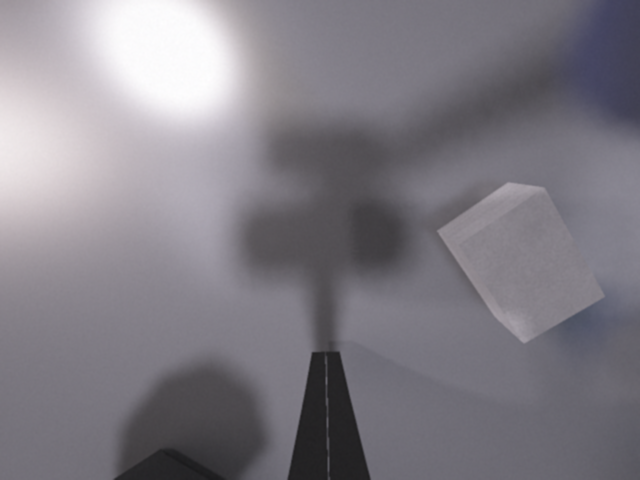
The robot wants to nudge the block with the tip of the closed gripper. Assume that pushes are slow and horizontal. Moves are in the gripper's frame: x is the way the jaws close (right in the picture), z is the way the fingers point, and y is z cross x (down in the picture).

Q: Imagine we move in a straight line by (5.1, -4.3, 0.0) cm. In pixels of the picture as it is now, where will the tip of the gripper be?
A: (525, 227)

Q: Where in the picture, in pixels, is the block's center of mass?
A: (515, 261)

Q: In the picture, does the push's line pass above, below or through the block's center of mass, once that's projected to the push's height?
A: Above it

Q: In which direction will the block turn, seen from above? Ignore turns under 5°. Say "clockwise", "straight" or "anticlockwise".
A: clockwise

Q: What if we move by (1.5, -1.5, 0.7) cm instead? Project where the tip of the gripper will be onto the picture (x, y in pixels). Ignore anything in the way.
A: (374, 315)
